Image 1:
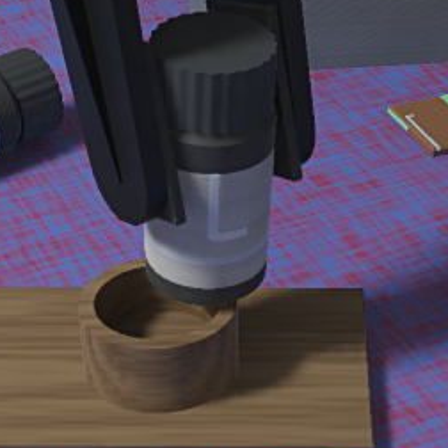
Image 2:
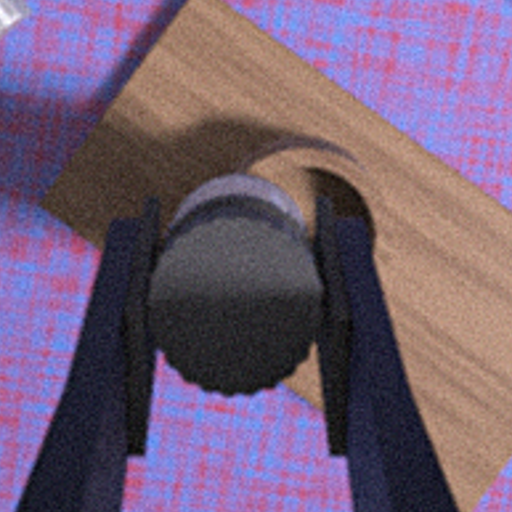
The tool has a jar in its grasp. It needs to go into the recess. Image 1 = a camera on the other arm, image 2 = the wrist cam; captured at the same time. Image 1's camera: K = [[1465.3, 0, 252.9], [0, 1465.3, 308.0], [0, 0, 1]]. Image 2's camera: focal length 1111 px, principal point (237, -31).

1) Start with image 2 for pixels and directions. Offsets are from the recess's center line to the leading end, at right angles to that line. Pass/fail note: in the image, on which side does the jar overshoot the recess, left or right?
Left
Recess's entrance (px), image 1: (157, 300)

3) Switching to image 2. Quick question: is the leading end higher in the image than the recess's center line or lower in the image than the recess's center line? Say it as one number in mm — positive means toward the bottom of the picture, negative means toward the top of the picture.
0.4
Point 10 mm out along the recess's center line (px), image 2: (308, 251)
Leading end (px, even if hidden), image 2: (239, 241)
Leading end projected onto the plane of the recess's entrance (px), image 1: (205, 280)

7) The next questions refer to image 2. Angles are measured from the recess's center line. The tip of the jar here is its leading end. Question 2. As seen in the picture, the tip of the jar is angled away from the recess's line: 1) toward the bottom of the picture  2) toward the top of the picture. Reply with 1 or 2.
1

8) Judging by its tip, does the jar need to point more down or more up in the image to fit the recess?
up
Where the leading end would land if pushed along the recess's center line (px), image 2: (239, 239)
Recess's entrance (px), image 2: (304, 237)
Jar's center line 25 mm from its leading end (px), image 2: (237, 268)
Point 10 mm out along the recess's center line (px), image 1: (155, 257)
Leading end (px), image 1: (205, 274)
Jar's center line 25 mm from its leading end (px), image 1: (209, 168)

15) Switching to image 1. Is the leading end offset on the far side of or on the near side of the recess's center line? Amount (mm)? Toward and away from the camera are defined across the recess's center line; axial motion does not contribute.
6.3 mm to the far side

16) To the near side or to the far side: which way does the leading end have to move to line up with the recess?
Near side

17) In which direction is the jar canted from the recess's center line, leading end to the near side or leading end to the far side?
Far side

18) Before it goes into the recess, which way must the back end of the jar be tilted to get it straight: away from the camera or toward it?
The back end must be tilted 3.9° away from the camera.
